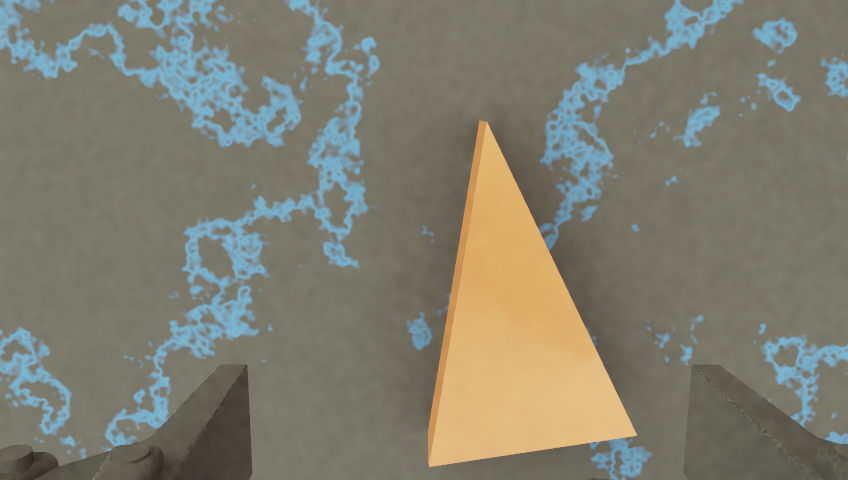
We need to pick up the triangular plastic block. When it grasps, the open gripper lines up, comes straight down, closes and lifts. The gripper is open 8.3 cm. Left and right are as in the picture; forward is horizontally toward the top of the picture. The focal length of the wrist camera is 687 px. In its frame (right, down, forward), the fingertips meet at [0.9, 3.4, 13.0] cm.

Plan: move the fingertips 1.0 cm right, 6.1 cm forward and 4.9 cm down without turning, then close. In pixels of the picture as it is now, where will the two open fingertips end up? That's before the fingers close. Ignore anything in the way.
[327, 94] and [668, 95]

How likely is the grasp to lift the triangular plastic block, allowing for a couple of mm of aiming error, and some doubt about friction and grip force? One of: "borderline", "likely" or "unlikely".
likely
